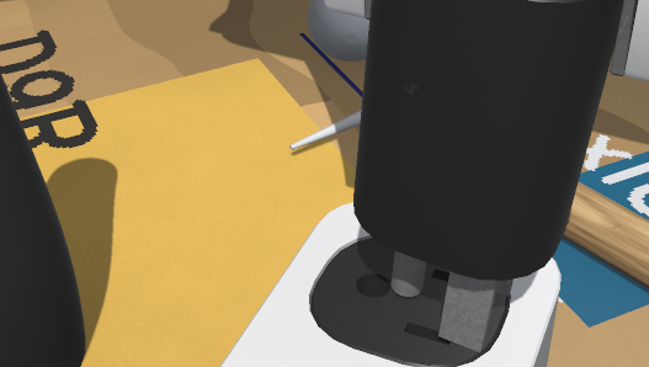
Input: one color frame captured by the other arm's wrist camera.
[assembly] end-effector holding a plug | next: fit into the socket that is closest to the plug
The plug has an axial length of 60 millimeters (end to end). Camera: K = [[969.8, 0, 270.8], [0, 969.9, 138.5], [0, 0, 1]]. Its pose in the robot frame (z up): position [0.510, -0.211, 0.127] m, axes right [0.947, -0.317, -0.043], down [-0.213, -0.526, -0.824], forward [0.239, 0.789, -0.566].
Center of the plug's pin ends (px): (442, 301)
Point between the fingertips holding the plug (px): (492, 39)
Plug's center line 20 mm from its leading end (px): (460, 200)
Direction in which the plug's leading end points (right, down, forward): [-0.02, 0.80, 0.60]
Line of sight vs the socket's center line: 46 deg
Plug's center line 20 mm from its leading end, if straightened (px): (450, 196)
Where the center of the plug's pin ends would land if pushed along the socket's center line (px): (442, 305)

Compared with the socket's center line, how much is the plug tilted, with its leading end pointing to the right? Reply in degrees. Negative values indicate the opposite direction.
-4

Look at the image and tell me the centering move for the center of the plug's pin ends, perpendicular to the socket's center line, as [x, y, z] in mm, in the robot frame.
[-3.8, 3.7, 0.0]

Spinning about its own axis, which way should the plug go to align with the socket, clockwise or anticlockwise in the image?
It should go anticlockwise.

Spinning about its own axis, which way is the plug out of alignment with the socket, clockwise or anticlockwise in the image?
It's out clockwise.

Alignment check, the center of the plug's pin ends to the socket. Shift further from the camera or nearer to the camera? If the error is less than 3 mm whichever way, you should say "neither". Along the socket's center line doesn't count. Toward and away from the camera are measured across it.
neither

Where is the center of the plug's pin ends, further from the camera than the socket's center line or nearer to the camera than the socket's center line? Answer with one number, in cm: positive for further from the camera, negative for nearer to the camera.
-0.1

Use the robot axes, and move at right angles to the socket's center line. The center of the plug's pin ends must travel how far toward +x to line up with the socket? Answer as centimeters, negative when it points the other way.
-0.4

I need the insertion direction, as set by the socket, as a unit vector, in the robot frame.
[0.00, 0.00, -1.00]

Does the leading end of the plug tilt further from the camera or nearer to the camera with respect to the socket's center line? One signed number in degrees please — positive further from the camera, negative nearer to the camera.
1

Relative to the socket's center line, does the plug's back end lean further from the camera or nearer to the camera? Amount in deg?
Nearer, 1 deg

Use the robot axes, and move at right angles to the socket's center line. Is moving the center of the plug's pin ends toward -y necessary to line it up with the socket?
No

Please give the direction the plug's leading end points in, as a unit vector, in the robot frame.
[-0.05, 0.06, -1.00]
